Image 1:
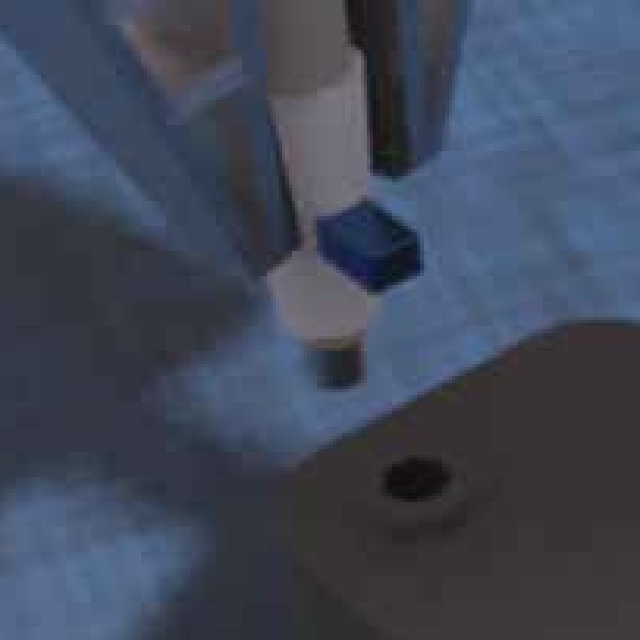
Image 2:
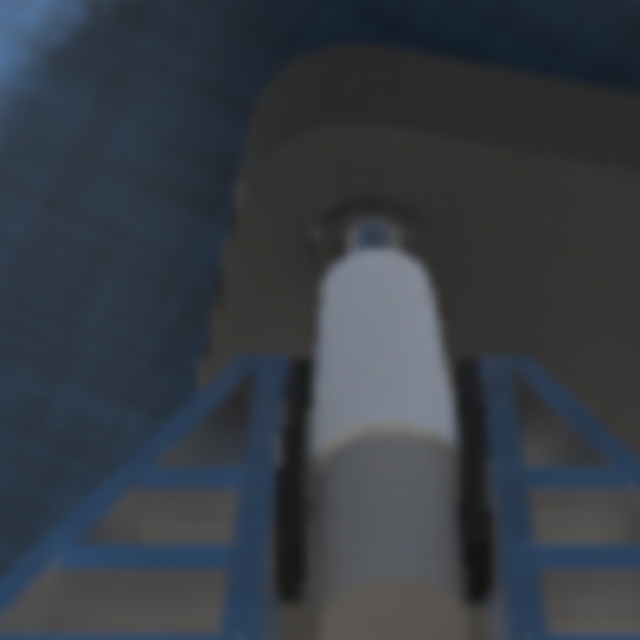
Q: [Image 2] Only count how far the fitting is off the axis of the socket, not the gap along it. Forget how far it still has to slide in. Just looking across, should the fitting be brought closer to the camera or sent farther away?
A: farther away
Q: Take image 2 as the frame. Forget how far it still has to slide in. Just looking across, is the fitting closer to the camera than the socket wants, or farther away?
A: closer
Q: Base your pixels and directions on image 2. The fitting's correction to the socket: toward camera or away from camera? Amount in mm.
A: Away from camera, 7.3 mm.
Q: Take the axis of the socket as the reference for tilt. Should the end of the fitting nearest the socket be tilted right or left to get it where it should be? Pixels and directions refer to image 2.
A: right
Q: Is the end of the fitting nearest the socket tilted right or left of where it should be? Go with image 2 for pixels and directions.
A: left
